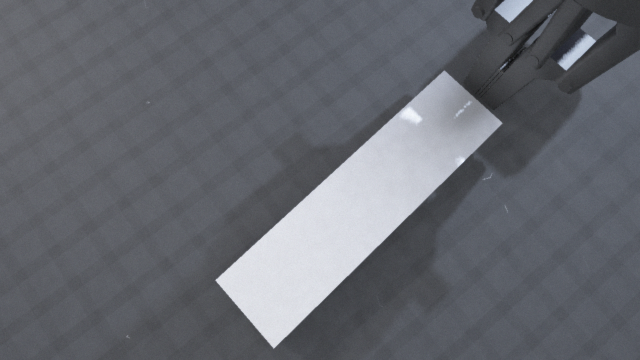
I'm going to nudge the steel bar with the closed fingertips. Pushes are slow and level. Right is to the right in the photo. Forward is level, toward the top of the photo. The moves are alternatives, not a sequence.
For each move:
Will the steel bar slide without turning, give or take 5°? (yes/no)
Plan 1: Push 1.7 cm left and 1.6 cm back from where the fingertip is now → yes
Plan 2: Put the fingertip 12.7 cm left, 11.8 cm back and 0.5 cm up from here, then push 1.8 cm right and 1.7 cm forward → yes
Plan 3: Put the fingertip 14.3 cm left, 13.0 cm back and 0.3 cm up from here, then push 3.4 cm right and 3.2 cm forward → yes
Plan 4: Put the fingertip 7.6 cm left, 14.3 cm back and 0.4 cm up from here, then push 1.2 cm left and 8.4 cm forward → no
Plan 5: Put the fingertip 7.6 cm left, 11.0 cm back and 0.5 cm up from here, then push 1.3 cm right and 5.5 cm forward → no
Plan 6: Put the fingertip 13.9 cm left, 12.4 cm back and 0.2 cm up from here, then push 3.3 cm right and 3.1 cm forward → yes
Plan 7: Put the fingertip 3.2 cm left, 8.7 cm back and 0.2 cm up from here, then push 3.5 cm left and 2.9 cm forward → yes
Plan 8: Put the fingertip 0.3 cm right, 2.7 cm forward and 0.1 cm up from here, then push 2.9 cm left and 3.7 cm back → yes
